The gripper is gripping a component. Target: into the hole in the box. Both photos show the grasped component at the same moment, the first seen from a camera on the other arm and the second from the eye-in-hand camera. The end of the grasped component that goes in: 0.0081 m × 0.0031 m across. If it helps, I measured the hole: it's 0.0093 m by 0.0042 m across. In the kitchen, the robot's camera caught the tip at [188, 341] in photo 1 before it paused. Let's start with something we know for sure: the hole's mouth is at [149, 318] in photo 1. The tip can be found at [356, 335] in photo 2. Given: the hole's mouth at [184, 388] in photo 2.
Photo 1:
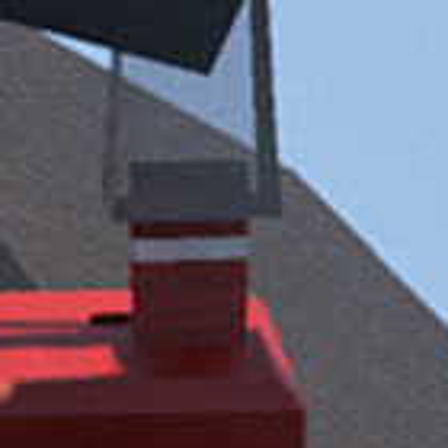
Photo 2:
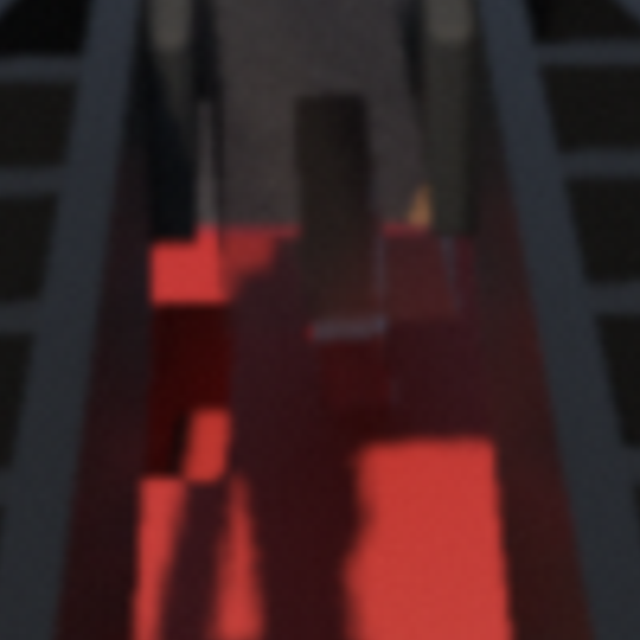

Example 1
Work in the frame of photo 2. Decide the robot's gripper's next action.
Roll the component 5° clockwise, as seen from its tail end. Move the component 8 mm to the left and 1 mm nearer to the camera. Then guide it straight in.
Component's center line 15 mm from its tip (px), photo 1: [188, 131]
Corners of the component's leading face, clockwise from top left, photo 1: [133, 338], [237, 334], [244, 344], [137, 348]
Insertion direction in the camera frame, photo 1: [0.02, 0.94, 0.35]
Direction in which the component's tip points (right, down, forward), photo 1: [0.01, 0.94, 0.35]
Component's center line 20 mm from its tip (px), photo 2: [315, 66]
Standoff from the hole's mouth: 0 mm
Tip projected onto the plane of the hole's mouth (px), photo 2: [357, 337]
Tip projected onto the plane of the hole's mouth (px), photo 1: [188, 343]
